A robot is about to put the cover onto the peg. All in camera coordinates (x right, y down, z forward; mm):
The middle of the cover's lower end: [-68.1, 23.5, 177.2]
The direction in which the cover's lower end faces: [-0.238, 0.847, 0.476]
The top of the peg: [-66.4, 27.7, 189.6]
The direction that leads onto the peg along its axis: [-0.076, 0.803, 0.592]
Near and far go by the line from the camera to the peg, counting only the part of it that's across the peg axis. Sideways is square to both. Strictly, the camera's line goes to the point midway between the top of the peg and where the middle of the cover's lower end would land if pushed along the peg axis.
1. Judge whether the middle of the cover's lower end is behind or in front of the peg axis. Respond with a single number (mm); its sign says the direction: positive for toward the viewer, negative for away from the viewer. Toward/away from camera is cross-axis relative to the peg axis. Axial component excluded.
+6
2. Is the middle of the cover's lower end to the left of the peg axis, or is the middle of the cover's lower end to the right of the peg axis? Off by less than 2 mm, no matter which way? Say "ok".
Left
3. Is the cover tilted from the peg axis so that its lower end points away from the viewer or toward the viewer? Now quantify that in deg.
3 degrees toward
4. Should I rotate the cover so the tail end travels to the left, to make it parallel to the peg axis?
Yes
